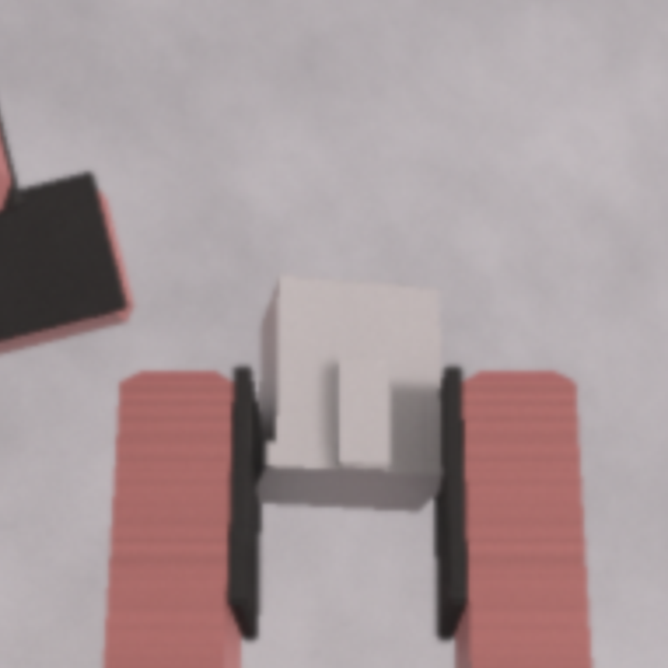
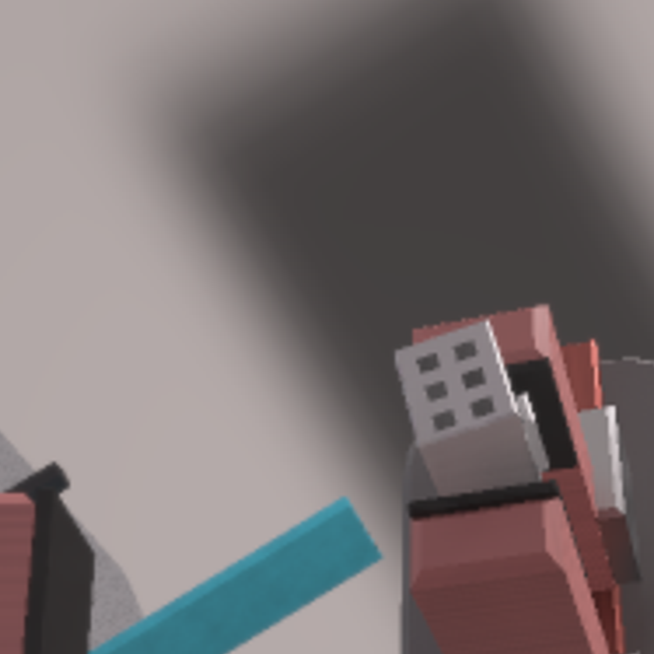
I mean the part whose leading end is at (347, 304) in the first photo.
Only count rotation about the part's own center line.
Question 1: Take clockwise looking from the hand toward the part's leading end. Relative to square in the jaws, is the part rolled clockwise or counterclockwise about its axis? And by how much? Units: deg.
12° clockwise
